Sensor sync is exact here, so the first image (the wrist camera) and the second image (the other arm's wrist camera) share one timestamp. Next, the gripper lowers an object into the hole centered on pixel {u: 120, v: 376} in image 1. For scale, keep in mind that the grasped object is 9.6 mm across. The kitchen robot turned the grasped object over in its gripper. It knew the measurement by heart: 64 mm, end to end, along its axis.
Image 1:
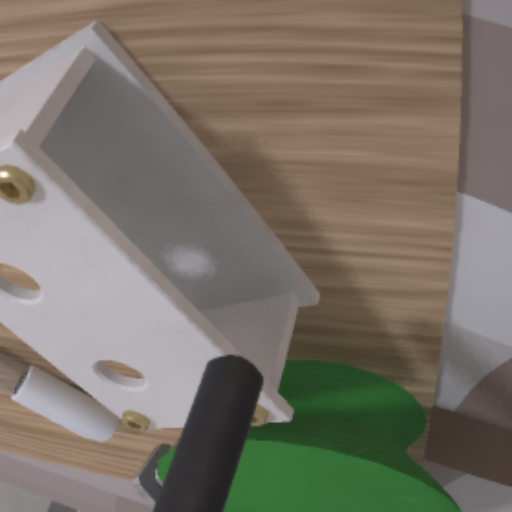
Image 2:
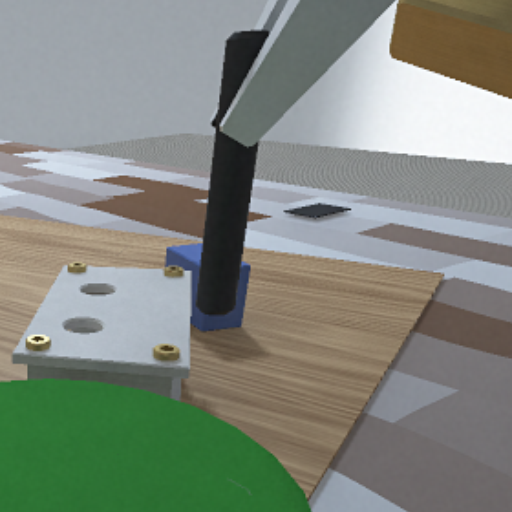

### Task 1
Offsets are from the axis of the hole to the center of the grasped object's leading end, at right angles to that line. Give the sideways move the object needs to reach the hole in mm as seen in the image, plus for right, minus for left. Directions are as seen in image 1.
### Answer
-19.1 mm

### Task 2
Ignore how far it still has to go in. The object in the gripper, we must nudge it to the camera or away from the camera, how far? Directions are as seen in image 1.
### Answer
Away from the camera, 27.1 mm.

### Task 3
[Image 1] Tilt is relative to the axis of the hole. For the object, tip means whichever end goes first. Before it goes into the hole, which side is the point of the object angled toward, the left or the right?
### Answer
It's angled toward the right.

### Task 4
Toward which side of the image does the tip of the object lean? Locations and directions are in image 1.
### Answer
Right

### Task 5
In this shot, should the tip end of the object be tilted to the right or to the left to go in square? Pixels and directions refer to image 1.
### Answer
It should be tilted to the left.
